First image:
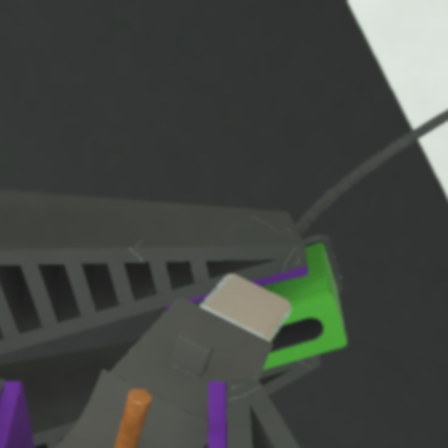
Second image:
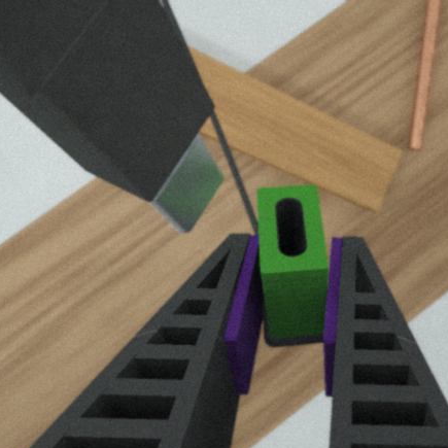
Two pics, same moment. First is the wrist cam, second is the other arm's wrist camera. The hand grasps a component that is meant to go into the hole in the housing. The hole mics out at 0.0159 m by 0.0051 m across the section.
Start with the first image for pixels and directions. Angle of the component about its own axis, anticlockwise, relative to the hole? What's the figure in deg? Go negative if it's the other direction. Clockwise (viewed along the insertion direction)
-36.4

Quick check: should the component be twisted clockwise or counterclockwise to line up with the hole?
counterclockwise

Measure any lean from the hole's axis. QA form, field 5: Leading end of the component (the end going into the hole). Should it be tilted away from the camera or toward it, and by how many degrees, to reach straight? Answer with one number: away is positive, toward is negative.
-4.9°

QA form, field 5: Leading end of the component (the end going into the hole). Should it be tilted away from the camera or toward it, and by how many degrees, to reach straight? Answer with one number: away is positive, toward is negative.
-4.9°

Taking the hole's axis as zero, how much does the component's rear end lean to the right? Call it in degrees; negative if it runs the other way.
-21.5

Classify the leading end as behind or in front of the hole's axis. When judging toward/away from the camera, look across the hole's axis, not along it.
in front

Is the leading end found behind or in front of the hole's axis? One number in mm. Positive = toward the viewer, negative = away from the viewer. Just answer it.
+15
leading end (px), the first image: (258, 293)
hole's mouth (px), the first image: (284, 336)
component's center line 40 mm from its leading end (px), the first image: (168, 409)
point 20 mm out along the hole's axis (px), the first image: (289, 395)
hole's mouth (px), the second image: (290, 225)
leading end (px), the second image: (200, 202)
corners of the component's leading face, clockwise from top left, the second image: (212, 169), (226, 176), (188, 235), (174, 228)
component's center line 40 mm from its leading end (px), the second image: (74, 40)
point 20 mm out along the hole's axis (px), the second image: (284, 141)
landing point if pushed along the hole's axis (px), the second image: (208, 233)
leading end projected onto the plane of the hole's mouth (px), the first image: (257, 271)

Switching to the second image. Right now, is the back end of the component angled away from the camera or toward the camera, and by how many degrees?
Toward the camera, 19.1 degrees

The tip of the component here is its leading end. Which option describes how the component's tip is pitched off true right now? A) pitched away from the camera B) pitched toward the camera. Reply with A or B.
A
